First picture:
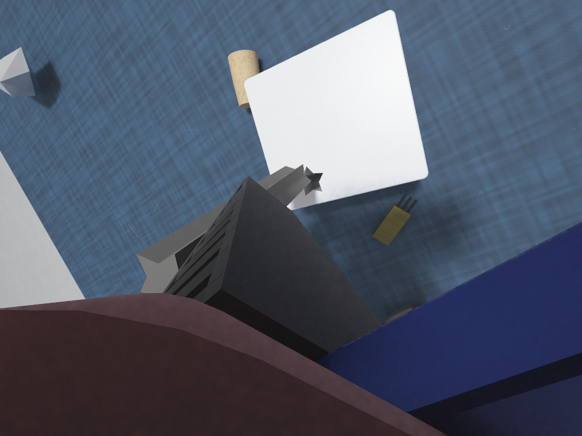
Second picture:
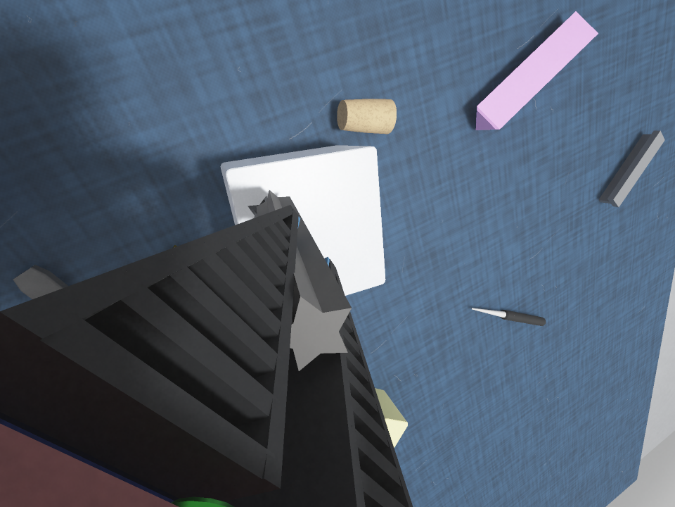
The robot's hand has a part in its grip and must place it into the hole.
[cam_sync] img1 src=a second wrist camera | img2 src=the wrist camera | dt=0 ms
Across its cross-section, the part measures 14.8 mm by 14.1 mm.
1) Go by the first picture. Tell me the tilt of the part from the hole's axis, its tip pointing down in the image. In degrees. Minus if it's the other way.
-8
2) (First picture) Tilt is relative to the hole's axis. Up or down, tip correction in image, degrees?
Down 8°
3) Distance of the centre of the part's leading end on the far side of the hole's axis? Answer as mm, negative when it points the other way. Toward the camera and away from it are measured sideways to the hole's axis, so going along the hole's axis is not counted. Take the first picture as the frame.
3.7
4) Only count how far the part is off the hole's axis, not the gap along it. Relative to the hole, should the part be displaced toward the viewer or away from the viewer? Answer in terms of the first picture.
Toward the viewer
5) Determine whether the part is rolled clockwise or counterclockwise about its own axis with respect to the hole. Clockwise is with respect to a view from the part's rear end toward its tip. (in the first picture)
counterclockwise
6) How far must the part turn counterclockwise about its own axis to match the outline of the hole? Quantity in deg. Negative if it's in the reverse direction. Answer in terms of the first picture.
-26
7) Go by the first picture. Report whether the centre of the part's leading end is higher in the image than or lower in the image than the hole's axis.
higher
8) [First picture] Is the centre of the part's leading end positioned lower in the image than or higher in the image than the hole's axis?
higher
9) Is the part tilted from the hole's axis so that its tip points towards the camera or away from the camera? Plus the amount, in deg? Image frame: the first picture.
1 deg away
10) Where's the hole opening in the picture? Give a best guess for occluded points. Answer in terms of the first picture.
[310, 181]
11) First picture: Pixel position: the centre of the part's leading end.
[296, 177]
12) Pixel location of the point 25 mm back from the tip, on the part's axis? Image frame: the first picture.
[279, 190]
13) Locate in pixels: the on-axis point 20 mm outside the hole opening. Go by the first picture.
[297, 186]
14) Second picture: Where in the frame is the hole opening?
[264, 213]
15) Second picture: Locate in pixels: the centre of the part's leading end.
[275, 206]
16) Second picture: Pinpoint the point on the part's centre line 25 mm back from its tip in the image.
[279, 222]
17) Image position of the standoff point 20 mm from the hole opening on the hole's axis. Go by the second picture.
[272, 223]
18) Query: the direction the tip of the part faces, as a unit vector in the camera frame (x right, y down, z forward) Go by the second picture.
[-0.25, -0.37, 0.90]
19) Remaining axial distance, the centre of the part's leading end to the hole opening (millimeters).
8.2 mm
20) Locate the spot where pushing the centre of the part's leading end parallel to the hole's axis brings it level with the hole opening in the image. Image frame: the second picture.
[271, 203]
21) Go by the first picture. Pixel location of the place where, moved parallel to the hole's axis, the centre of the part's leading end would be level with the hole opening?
[301, 176]
